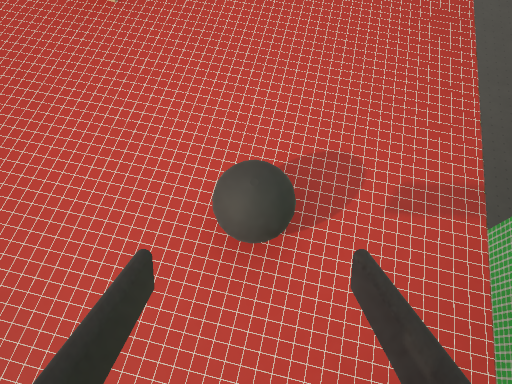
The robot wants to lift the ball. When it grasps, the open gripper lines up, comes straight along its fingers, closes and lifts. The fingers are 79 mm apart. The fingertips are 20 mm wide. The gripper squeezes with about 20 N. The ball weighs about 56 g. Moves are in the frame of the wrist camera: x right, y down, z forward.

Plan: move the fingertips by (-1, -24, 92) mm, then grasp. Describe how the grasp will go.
It's held firmly, and lifts cleanly.
